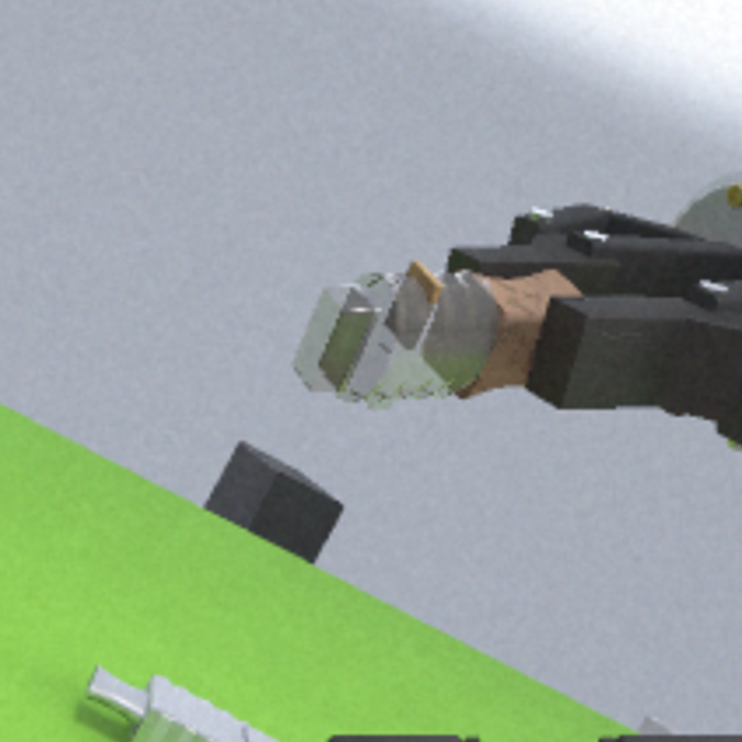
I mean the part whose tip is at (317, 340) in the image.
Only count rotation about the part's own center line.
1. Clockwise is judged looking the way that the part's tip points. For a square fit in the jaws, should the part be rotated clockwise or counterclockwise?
Clockwise

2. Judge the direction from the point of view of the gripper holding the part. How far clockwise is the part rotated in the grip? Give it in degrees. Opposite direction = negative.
-15.2

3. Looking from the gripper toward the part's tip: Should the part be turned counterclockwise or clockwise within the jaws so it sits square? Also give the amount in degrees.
Clockwise, 15.2°
